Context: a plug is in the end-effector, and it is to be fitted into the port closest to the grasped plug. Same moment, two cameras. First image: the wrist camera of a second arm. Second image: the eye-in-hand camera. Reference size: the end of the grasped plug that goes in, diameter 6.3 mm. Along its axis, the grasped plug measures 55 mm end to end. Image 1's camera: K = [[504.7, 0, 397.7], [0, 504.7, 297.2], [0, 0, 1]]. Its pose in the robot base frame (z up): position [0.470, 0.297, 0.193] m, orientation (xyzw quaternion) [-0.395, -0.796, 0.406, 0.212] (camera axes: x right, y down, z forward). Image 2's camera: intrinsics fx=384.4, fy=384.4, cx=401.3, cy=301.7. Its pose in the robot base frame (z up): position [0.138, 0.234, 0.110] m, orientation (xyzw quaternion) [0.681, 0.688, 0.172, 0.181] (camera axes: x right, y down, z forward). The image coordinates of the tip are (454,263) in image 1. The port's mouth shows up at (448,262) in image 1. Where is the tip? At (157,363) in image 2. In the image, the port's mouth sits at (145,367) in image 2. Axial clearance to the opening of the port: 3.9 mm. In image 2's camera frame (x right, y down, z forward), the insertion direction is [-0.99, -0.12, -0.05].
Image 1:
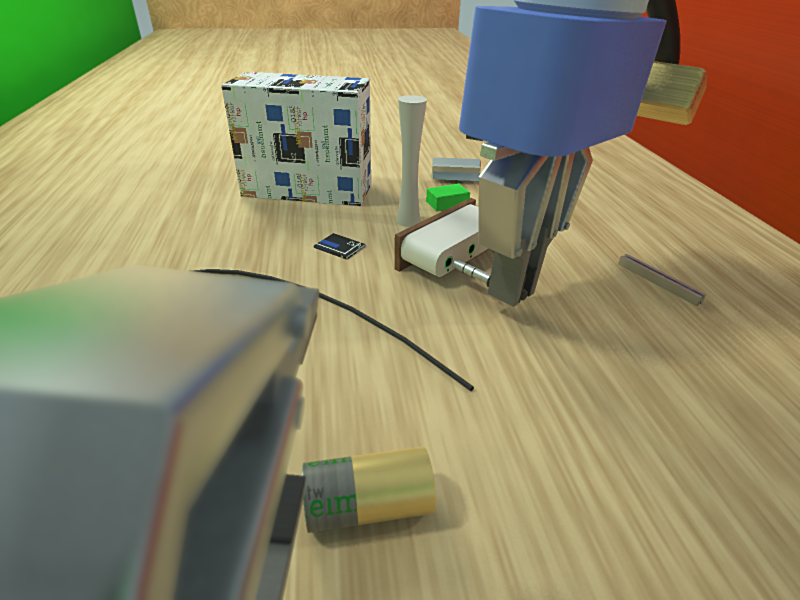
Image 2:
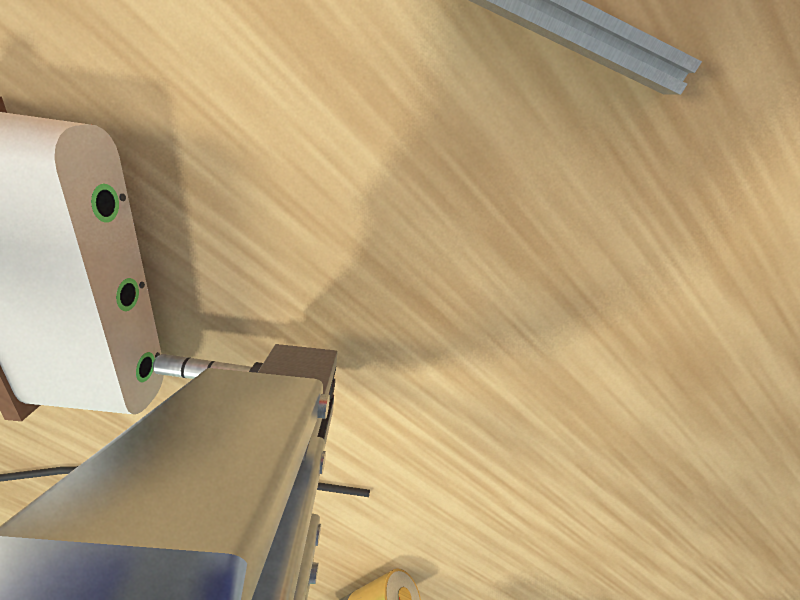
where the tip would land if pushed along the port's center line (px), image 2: (144,362)
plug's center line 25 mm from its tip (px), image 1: (484,277)

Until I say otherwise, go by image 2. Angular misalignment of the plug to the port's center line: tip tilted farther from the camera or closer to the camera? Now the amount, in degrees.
0 degrees
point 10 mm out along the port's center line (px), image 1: (460,267)
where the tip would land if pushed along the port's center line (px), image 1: (450,261)
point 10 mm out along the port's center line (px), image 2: (178,370)

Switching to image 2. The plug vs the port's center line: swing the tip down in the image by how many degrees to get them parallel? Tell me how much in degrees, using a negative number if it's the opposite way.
2
